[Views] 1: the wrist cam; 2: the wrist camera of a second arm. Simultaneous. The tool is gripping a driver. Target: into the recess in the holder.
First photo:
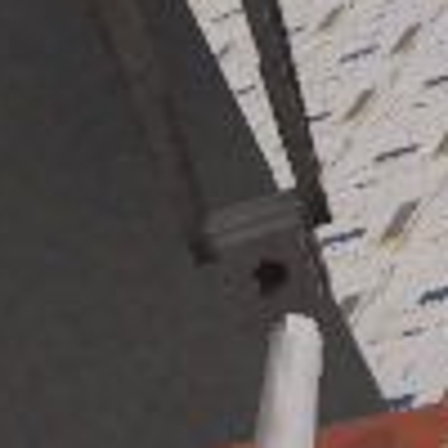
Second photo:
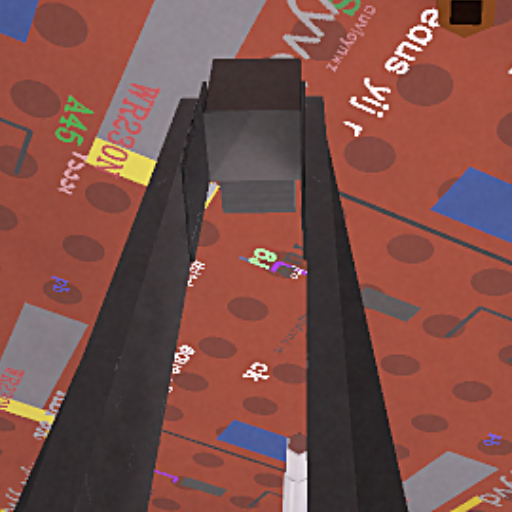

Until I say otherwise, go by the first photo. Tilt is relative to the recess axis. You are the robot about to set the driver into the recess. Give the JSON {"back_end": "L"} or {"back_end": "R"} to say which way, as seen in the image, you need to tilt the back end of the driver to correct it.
{"back_end": "R"}
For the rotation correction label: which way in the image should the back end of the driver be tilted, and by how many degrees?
Right, 3°
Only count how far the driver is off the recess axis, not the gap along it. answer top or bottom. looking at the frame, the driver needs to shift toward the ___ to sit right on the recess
bottom
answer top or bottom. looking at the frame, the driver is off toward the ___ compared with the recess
top
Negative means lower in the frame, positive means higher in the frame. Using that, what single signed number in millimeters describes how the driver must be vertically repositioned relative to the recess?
-9.1 mm
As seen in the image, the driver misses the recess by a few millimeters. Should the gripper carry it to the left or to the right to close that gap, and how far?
To the left, 3.4 mm
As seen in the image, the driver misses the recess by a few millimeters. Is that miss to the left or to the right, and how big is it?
To the right, 3.4 mm
